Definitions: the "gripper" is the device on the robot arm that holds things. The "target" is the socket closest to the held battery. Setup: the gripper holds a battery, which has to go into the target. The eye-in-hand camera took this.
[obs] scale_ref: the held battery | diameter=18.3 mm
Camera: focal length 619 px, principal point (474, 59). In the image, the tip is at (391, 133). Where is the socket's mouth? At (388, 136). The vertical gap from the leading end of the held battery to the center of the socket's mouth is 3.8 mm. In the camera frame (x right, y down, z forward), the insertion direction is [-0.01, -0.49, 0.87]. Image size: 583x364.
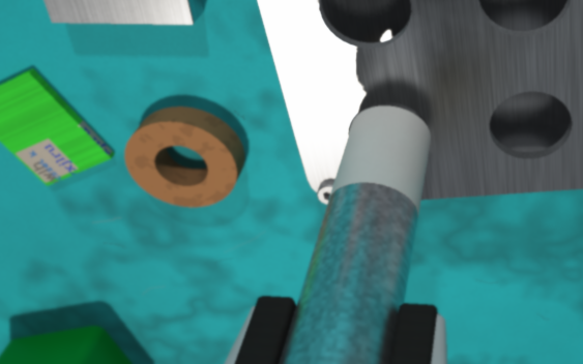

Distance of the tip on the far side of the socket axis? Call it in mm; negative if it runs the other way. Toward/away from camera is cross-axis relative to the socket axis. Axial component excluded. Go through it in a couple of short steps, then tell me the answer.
Tip at (391, 133), socket at (388, 136)
Gap along the axis ≈ 3.8 mm
Pushed straight in, it lands at (392, 123)
Its miss has a component of 13.3 px closer to the camera
Scale that way ≈ 3.44 px/mm
Offset = 13.3 / 3.44 = 3.9 mm
Answer: -3.9
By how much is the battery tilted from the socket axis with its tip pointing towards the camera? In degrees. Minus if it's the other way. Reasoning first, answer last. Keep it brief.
Tip at (391, 133)
30 mm back along its center line: (364, 248)
If it were straight, that would be at (373, 229)
The difference has a component of 21.9 px farther from the camera
At about 3.82 px/mm, that's 21.9 / 3.82 = 5.7 mm
Its rear end leans asin(5.7 / 30) = 11° that way, so its tip points closer to the camera
Answer: 11
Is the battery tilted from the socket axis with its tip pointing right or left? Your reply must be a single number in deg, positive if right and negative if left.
2
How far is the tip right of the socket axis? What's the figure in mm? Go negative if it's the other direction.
0.4
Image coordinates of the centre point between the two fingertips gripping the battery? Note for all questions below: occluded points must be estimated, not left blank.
(351, 314)
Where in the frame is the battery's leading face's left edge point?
(351, 125)
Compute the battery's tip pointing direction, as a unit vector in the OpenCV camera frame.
[0.07, -0.64, 0.76]
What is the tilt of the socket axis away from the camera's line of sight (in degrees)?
37
